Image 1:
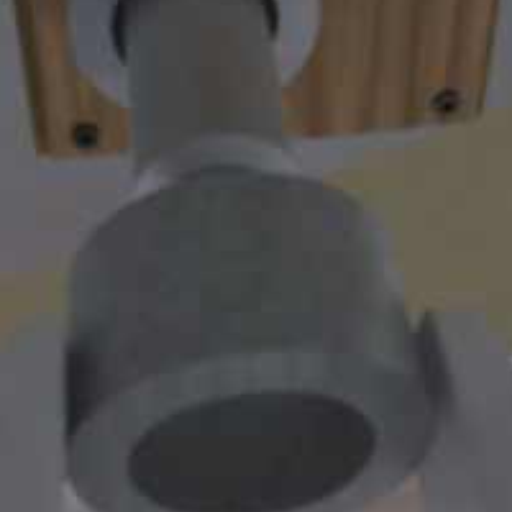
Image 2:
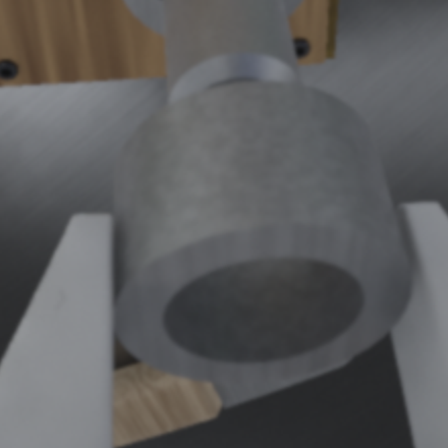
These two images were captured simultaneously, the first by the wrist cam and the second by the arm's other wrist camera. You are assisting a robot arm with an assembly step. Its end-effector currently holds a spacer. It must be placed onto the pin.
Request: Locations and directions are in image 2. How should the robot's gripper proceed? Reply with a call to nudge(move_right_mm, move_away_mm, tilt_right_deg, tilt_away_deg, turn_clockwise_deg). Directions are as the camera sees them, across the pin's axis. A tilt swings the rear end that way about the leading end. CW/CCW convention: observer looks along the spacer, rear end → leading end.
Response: nudge(0.0, 0.0, 0, 0, 0)
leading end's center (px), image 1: x=230, y=285
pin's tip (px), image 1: x=220, y=211
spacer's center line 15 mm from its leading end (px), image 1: x=247, y=422
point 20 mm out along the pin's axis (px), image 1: x=242, y=379
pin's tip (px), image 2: x=238, y=115
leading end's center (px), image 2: x=246, y=174
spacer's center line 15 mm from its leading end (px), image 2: x=260, y=284
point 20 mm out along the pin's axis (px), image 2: x=256, y=249
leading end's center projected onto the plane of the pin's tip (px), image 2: x=238, y=115
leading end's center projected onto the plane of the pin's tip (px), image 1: x=220, y=211
